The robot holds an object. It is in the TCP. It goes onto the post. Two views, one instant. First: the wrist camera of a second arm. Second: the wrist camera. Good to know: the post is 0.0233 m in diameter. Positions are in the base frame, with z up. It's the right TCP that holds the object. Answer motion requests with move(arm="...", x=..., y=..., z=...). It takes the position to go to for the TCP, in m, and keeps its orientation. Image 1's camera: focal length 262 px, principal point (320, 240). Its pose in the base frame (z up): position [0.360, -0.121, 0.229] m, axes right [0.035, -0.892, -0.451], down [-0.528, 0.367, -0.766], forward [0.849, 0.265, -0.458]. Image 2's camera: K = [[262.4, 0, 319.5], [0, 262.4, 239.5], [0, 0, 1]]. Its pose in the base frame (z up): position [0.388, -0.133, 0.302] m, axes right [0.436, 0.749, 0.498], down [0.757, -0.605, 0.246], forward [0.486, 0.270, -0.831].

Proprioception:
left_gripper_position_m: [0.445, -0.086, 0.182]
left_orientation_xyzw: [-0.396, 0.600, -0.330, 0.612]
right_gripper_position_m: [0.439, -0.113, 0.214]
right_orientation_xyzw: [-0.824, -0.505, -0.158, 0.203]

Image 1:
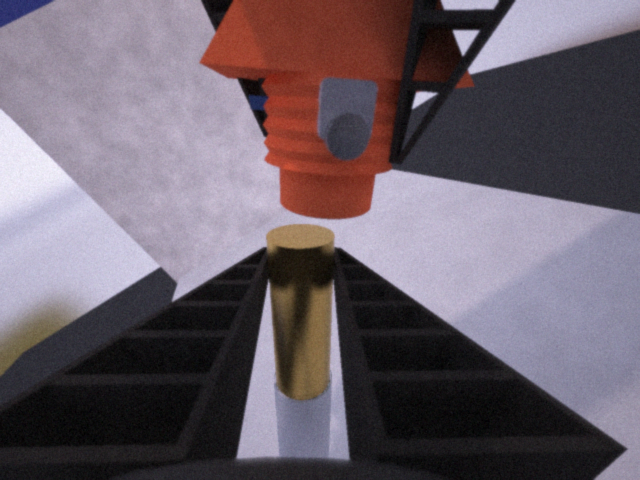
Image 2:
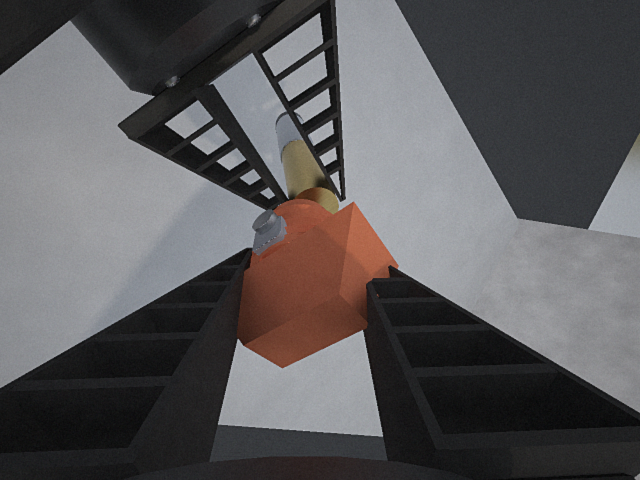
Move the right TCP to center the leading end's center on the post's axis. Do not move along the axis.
move(arm="right", x=0.442, y=-0.105, z=0.217)
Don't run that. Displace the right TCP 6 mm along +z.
move(arm="right", x=0.439, y=-0.113, z=0.220)
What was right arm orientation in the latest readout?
[-0.824, -0.505, -0.158, 0.203]
